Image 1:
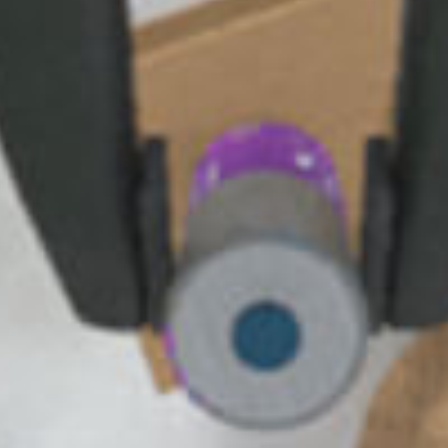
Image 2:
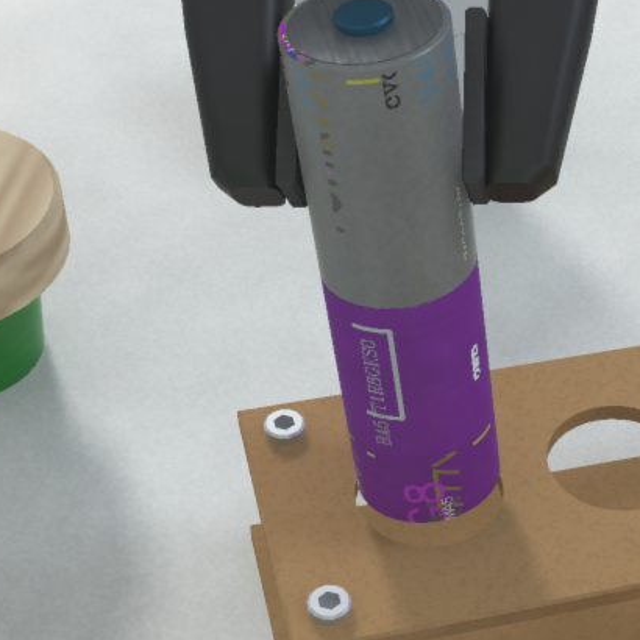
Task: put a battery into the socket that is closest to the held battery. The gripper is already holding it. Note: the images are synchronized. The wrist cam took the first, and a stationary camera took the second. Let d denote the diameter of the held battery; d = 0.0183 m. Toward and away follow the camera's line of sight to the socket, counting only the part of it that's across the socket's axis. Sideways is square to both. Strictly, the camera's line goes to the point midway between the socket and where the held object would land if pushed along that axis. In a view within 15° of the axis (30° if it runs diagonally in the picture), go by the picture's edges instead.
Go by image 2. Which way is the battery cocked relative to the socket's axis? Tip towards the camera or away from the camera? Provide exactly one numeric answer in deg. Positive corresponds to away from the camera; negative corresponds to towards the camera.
-4
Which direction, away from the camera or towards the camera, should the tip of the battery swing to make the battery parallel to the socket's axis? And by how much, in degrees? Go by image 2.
4° away
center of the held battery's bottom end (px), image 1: (265, 195)
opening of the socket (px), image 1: (263, 188)
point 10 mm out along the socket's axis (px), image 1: (272, 208)
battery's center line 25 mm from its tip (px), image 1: (265, 238)
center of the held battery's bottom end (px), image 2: (429, 474)
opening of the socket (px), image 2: (429, 490)
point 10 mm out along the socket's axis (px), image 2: (428, 436)
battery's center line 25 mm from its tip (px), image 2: (407, 321)
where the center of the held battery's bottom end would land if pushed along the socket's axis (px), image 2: (429, 491)
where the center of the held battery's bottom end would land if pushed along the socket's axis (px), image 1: (263, 188)
